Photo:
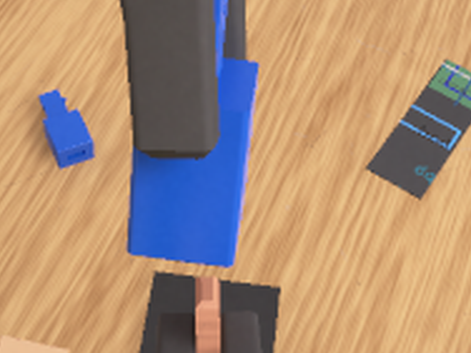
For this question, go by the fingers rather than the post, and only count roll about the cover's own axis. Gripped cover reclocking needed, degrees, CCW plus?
-3°
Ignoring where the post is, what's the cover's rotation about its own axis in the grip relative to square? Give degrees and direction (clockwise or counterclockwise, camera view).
3° counterclockwise
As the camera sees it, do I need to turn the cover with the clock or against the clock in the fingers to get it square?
with
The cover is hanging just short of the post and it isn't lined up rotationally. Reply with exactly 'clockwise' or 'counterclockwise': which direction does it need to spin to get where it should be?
counterclockwise
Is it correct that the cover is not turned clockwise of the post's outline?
No
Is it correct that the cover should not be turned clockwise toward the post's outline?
Yes
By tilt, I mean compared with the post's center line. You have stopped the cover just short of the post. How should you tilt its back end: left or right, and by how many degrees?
Left, 6°
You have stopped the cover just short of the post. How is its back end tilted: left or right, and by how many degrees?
Right, 6°
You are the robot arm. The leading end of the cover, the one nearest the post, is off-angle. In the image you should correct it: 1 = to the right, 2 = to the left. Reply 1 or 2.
1
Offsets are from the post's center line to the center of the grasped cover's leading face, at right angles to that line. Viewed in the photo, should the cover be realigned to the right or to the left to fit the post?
Right
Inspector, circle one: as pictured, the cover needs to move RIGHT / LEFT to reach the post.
Right
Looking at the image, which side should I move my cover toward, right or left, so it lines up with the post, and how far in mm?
Right, 2.6 mm
